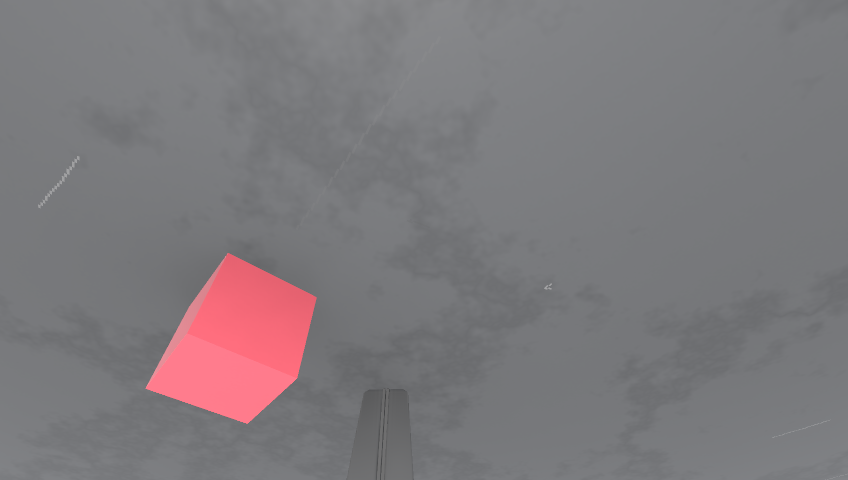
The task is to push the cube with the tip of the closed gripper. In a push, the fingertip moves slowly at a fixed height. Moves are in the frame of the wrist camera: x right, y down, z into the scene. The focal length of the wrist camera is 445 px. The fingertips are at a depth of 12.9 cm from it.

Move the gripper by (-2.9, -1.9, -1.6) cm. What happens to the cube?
It slides, and turns clockwise by about 25° (seen from above).

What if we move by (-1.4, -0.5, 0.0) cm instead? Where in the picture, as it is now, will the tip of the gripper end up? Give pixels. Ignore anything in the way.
(338, 376)
